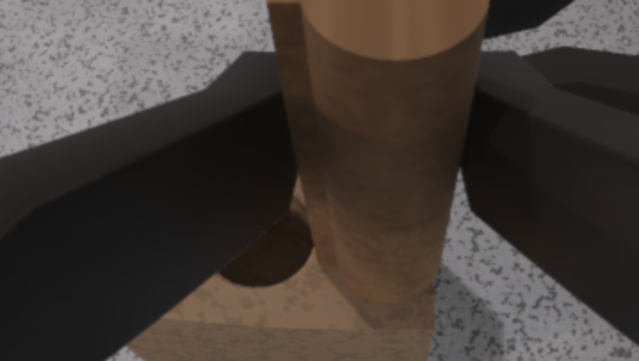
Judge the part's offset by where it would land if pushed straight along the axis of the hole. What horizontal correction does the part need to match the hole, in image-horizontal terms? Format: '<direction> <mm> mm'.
left 23.5 mm
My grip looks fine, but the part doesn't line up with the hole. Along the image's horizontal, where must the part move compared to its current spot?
To the left of it.
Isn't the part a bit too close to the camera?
Yes
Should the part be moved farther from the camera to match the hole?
Yes
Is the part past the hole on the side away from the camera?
No
